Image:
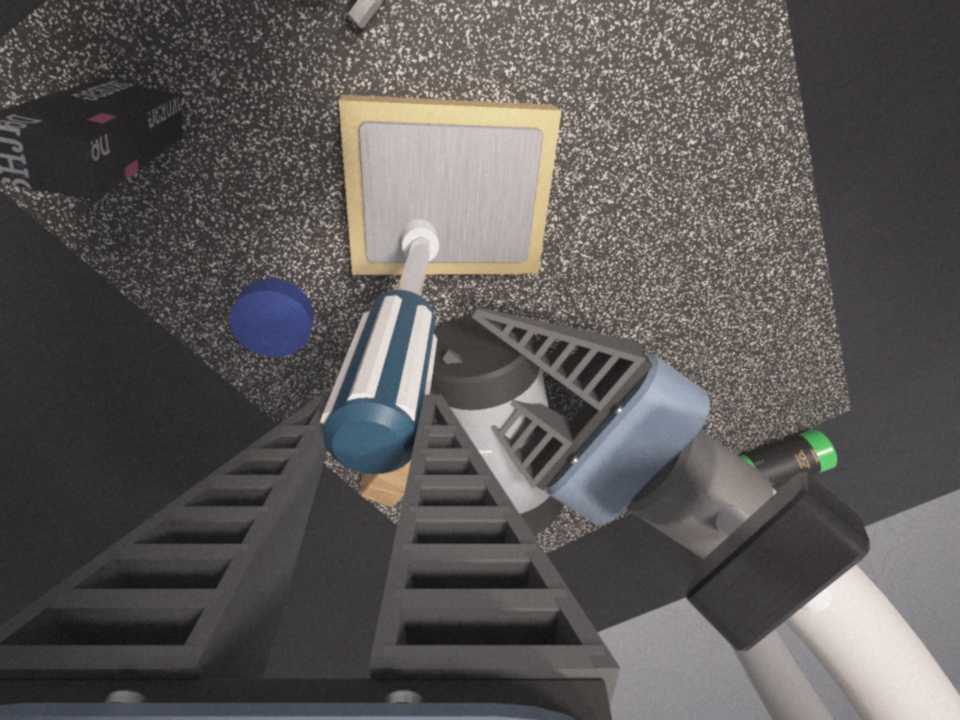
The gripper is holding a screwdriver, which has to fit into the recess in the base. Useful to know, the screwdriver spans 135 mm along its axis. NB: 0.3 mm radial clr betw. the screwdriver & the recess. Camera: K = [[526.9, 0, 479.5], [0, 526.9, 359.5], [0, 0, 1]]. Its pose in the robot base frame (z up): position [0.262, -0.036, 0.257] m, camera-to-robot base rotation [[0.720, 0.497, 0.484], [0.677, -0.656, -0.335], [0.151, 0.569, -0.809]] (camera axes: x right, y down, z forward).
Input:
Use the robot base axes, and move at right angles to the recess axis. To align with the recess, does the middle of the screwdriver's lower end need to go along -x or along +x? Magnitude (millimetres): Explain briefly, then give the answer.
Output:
Move right ≈ -0.4 mm, along [0.67, 0.74, 0.00]
Move farther from the camera ≈ 1.1 mm, along [0.74, -0.67, 0.00]
x: -0.4 × 0.67 + 1.1 × 0.74 = 0.5 mm
So: +x, 0.5 mm

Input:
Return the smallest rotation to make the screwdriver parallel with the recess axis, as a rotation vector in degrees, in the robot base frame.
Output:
[-4, 8, 0]

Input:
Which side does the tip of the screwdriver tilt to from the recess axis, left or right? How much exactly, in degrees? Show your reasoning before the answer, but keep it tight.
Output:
Tip at [421, 246]
50 mm back along its center line: [408, 293]
If it were straight, that would be at [429, 298]
The difference has a component of 19.7 px left
At about 2.69 px/mm, that's 19.7 / 2.69 = 7.3 mm
Its rear end leans asin(7.3 / 50) = 8° that way, so its tip points right
So: Right, 8 deg

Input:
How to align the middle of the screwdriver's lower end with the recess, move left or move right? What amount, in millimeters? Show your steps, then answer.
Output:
Tip at [421, 246], recess at [420, 246]
Gap along the axis ≈ 2.3 mm
Pushed straight in, it lands at [421, 244]
Its miss has a component of 0.9 px right
Scale that way ≈ 2.2 px/mm
Offset = 0.9 / 2.2 = 0.4 mm
So: Left, 0.4 mm

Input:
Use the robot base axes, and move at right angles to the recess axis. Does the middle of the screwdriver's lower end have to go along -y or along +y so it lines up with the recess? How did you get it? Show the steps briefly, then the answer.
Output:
Move right ≈ -0.4 mm, along [0.67, 0.74, 0.00]
Move farther from the camera ≈ 1.1 mm, along [0.74, -0.67, 0.00]
y: -0.4 × 0.74 + 1.1 × -0.67 = -1.0 mm
So: -y

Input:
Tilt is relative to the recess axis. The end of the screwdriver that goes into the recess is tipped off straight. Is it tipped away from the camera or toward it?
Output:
away

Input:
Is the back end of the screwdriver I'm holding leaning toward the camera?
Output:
Yes.

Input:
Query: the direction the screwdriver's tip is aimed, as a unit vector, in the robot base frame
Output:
[0.14, 0.07, -0.99]
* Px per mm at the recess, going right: 2.2
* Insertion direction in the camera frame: [-0.15, -0.57, 0.81]
